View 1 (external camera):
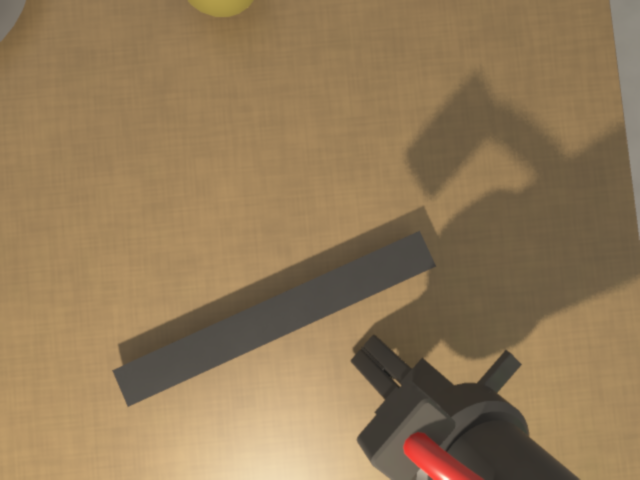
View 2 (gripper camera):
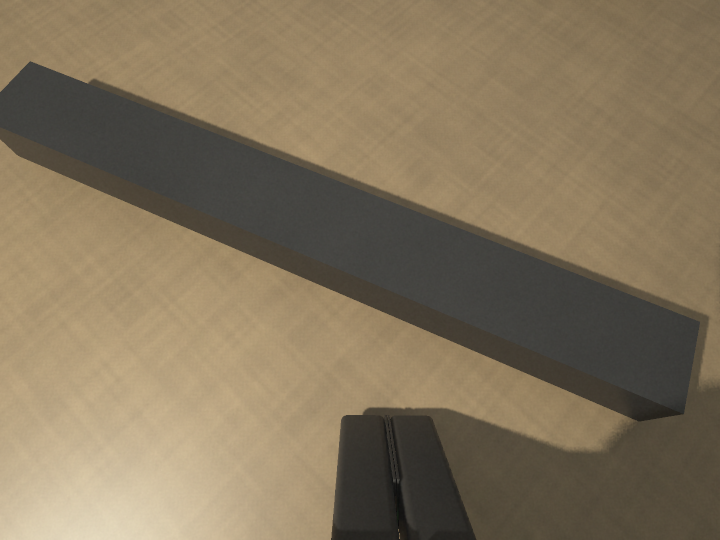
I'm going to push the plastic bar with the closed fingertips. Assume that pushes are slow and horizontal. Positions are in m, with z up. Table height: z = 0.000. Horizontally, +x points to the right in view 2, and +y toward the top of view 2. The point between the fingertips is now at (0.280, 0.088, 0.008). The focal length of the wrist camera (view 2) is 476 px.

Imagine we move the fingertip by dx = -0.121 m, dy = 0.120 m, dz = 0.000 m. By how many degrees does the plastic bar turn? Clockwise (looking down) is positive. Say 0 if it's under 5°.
10

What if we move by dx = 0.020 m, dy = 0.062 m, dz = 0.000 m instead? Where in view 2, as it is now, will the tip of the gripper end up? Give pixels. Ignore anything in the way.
(438, 261)
